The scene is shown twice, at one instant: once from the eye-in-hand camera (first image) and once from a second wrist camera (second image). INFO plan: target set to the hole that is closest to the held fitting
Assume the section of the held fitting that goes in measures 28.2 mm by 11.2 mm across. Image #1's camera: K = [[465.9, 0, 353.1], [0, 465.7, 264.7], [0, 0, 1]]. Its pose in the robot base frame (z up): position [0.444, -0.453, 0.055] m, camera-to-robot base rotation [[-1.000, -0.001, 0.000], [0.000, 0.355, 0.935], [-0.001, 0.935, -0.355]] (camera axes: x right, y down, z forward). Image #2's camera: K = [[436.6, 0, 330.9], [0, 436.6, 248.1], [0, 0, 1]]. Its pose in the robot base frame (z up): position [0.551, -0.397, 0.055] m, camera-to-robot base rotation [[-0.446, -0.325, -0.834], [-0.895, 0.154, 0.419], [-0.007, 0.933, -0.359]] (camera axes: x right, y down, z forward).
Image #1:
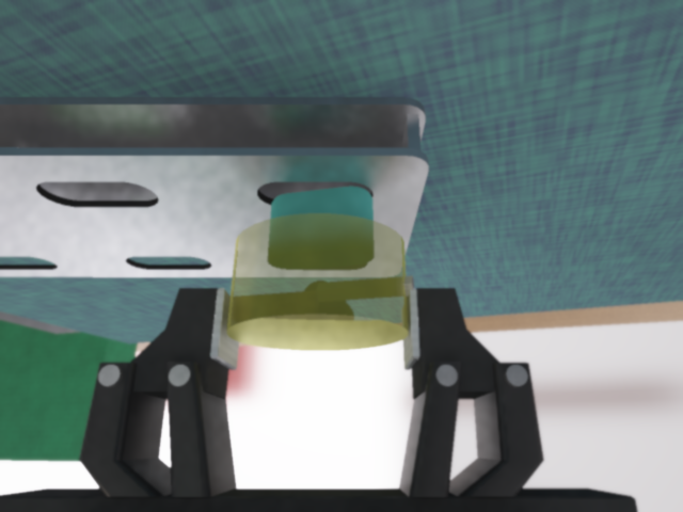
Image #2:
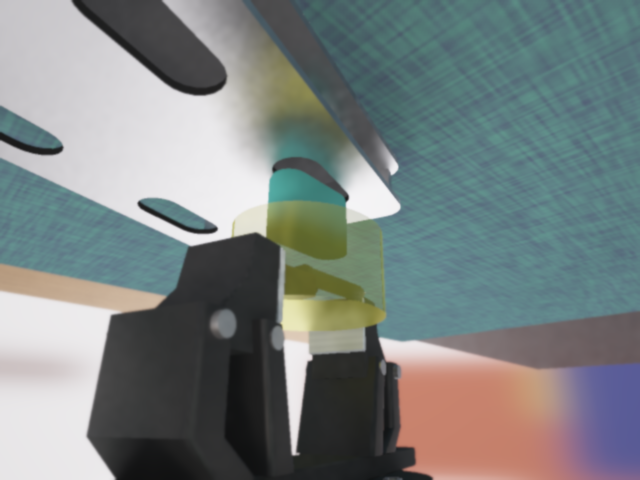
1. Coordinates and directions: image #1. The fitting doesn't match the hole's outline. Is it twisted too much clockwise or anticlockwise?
anticlockwise

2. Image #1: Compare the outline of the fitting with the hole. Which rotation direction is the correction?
Clockwise

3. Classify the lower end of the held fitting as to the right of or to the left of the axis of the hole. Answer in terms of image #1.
Right

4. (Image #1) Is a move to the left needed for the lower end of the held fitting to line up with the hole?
Yes

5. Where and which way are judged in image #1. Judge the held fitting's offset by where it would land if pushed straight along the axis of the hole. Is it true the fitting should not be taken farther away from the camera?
Yes

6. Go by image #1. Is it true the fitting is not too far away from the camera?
No

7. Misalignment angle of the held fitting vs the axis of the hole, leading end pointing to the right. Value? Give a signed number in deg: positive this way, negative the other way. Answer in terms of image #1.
0

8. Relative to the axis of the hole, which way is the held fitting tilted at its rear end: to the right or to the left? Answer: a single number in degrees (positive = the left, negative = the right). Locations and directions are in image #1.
0

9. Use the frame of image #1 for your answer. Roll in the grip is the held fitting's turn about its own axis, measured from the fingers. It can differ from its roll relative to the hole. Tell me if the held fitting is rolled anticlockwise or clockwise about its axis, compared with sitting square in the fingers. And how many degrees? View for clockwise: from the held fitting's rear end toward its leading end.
Anticlockwise, 13°

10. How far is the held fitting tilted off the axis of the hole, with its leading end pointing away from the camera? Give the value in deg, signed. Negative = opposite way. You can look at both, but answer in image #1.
0
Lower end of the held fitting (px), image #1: [321, 199]
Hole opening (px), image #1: [315, 195]
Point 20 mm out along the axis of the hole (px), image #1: [312, 265]
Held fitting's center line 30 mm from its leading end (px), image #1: [318, 306]
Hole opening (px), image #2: [313, 185]
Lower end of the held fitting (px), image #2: [309, 189]
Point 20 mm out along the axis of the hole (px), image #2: [311, 249]
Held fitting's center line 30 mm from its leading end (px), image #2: [307, 288]
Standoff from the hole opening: 0 mm
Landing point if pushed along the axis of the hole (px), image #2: [309, 189]
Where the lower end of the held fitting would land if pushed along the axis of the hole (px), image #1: [321, 199]
